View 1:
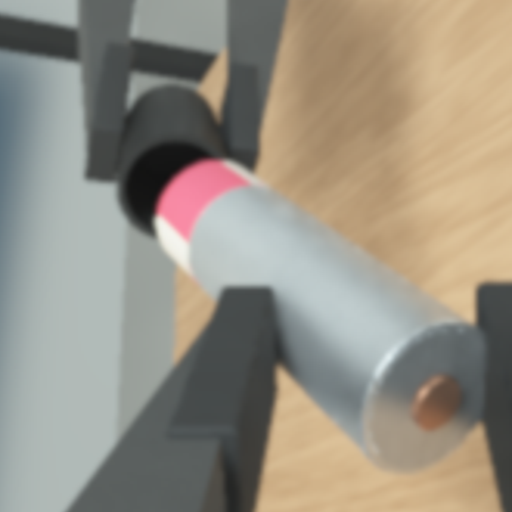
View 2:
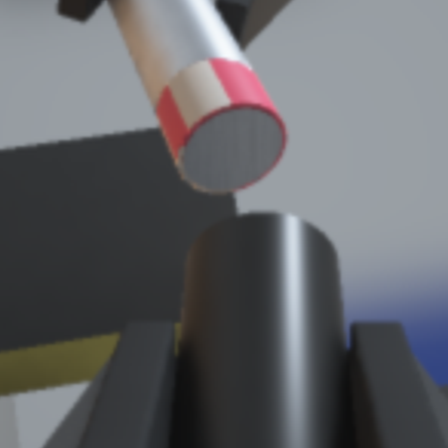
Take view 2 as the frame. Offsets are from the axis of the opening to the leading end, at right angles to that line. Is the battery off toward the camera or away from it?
toward

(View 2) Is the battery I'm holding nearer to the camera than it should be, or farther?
It's nearer than it should be.

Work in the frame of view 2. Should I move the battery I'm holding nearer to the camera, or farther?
I should move it farther.

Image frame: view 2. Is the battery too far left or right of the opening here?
left

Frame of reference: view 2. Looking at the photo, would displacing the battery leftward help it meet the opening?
No

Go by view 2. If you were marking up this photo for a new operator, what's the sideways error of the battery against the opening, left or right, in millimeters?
Left, 5.4 mm

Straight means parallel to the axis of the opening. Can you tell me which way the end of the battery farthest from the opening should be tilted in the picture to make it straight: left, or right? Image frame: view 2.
Right

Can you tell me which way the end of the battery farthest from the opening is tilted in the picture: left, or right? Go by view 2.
Left

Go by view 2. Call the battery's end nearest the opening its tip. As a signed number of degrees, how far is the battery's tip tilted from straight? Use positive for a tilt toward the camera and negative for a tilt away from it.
-2°

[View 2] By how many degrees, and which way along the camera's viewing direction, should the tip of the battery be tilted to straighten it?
2° toward the camera

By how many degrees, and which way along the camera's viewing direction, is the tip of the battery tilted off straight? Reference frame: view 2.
2° away from the camera
